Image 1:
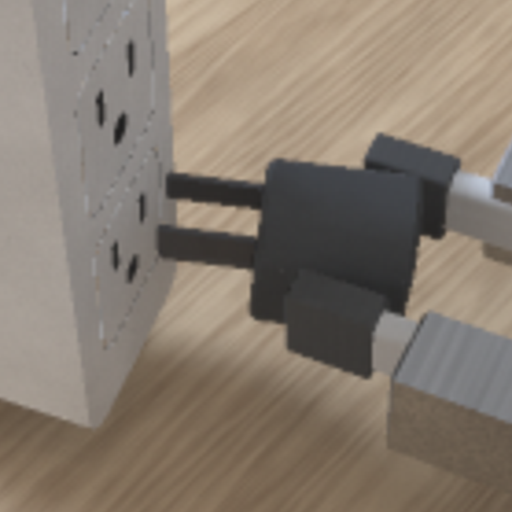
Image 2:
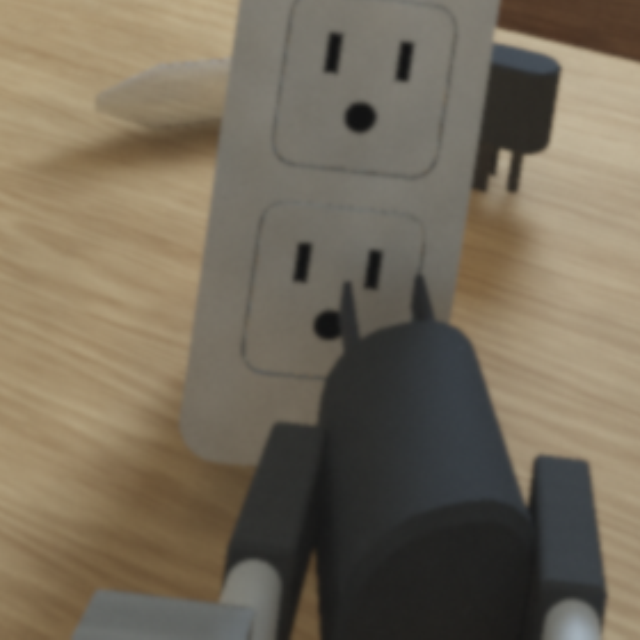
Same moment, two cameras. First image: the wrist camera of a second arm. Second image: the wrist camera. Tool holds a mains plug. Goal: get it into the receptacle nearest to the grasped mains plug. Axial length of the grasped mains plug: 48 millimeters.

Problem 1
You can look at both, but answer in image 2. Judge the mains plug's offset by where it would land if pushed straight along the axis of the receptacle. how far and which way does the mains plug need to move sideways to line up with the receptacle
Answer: 8 mm left
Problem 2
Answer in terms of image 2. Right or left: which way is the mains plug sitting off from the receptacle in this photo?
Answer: right
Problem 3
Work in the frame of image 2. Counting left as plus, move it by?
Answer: 8 mm
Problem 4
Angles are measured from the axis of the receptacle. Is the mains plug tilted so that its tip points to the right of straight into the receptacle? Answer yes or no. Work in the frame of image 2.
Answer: no
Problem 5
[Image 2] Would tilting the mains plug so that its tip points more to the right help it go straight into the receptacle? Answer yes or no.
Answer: yes
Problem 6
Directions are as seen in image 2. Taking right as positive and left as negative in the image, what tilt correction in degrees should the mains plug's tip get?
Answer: 14°
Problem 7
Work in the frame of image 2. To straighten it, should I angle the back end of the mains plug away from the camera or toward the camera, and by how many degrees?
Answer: Toward the camera, 3 degrees
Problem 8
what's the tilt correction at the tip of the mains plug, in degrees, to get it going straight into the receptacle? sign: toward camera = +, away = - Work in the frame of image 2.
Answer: -3°
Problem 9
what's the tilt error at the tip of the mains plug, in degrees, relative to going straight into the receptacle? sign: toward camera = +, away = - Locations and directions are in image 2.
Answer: +3°
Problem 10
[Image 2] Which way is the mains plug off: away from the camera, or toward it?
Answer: away
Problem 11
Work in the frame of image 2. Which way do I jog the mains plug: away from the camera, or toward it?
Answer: toward
